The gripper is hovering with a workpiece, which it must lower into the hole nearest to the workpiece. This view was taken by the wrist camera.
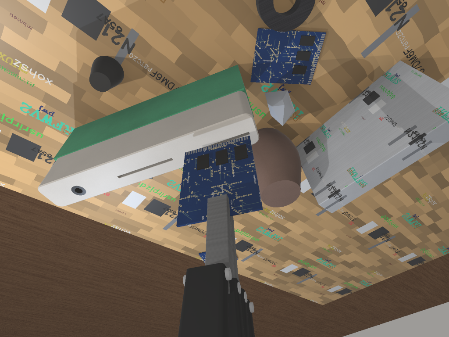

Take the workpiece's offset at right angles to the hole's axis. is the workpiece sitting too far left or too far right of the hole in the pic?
too far left
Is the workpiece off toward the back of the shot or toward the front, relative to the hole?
Toward the front
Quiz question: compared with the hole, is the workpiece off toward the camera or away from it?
Toward it
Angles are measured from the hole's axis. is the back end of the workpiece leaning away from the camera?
yes
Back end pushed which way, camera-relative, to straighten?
Toward the camera.
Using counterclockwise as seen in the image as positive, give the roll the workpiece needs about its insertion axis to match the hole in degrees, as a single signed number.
3
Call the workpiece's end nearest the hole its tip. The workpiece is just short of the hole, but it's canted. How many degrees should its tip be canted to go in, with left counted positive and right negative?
+2°
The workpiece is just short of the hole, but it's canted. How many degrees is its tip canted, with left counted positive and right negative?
-2°
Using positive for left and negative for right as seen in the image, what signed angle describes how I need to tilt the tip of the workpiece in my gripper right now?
2°
